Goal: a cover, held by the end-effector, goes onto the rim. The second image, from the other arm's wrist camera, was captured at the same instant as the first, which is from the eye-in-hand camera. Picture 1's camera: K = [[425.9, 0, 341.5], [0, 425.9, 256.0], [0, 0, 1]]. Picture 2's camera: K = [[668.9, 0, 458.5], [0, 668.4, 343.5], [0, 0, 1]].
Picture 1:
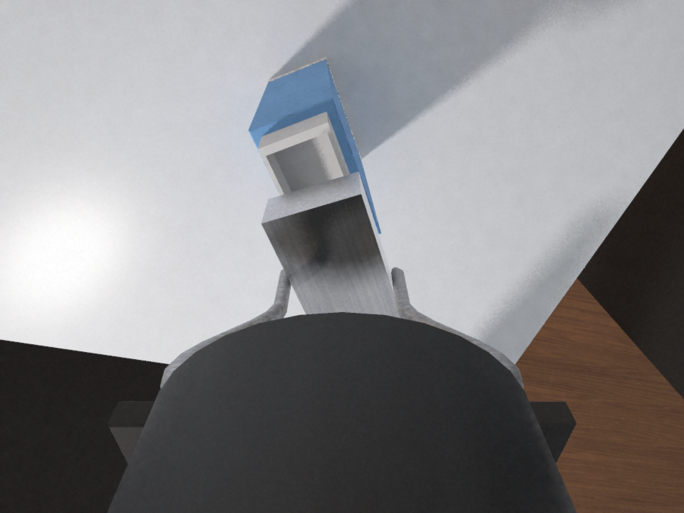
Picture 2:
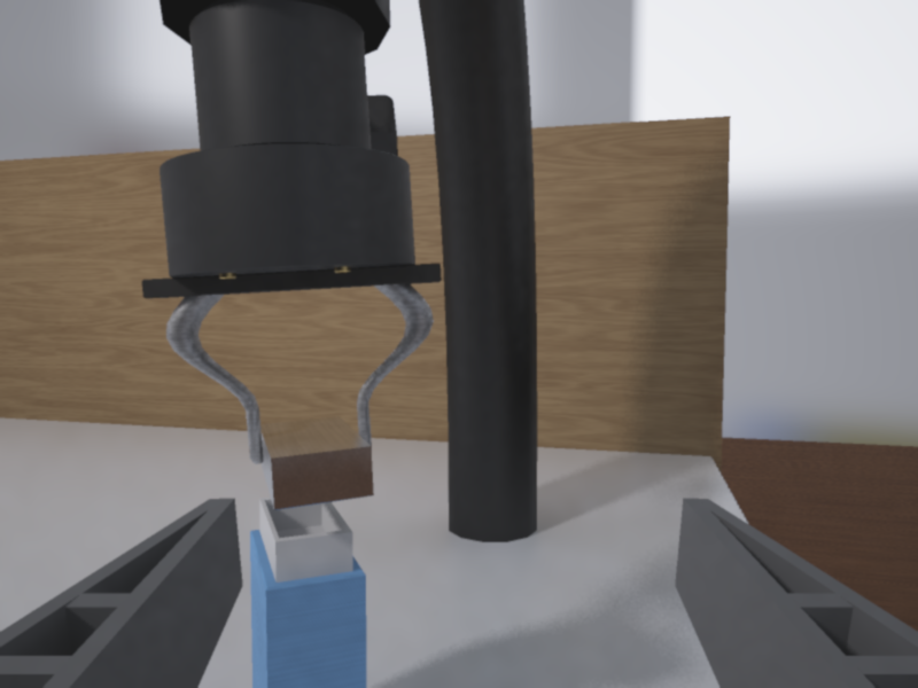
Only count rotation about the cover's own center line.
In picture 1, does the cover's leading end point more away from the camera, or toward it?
Away
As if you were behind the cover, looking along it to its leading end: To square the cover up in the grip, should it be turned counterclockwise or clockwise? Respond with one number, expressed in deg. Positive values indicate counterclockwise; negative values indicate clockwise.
-18
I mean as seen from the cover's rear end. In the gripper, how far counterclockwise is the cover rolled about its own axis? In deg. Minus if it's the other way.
18
